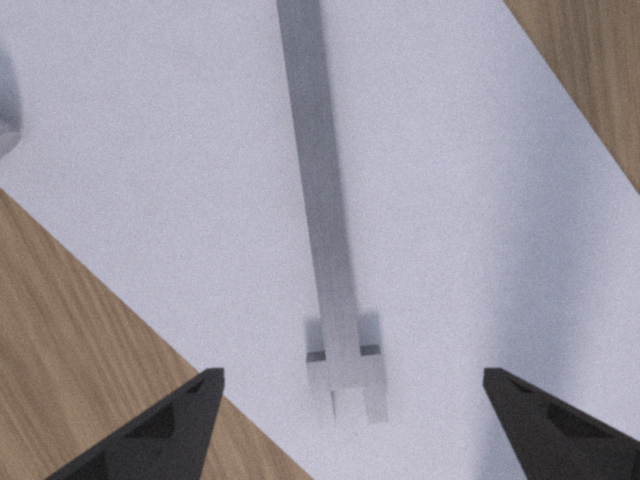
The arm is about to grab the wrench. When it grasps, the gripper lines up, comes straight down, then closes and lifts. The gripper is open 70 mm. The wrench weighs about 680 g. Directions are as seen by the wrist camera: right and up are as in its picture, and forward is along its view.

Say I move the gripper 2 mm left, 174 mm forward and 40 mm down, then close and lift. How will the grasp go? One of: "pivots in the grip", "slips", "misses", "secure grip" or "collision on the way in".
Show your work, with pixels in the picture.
Open fingertips: (278, 357) and (384, 357)
Their height above the table: 6 mm
Way in: clear.
The fingers overlap it by 7 mm from their tips.
Width at the pads: 48 mm
Once gripped, the pads press on it head-on.
Weight: about 680 g
Center of mass: (330, 252), 72 mm horizontally from the middle of where it's gripped
That's more twist than the pads can resist.
Answer: pivots in the grip
